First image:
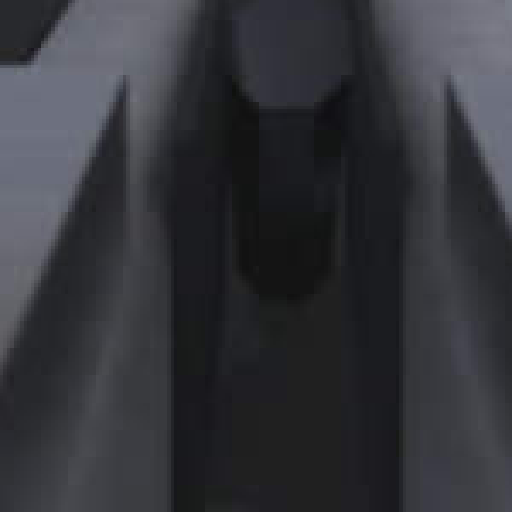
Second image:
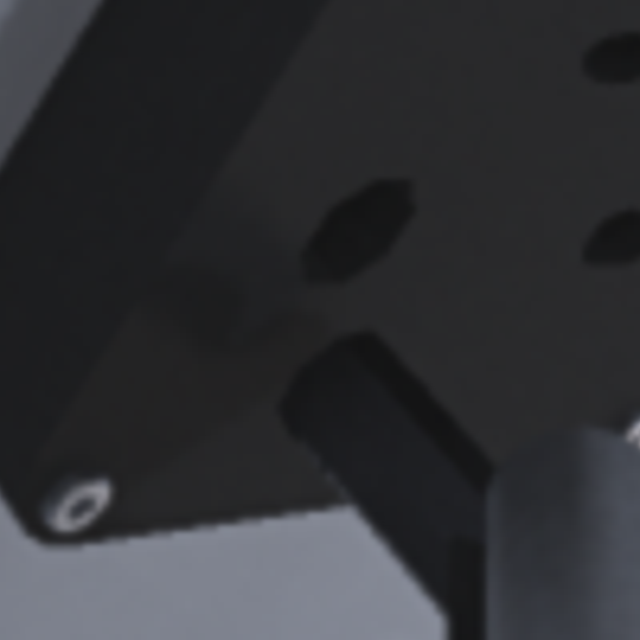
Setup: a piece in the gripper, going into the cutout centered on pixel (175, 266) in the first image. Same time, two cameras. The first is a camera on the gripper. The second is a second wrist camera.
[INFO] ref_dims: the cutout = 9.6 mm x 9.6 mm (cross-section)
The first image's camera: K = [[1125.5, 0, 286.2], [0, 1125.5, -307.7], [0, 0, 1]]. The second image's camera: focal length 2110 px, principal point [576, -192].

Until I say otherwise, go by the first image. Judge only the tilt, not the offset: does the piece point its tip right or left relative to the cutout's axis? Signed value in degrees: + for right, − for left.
0

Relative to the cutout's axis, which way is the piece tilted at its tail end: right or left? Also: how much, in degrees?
0°

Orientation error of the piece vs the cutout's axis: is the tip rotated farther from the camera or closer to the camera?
closer

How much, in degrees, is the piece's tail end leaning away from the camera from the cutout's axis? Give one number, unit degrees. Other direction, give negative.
2
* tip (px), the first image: [283, 251]
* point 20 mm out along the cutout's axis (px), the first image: [159, 190]
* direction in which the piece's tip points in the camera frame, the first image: [-0.01, 0.72, 0.70]
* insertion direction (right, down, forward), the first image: [-0.01, 0.69, 0.73]
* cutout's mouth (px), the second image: [359, 232]
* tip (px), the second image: [329, 379]
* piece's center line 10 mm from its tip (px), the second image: [415, 478]
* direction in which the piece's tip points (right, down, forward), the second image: [-0.66, -0.55, 0.52]
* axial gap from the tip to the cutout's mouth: 4 mm
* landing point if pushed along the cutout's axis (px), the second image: [299, 342]
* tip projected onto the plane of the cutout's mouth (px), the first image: [283, 264]
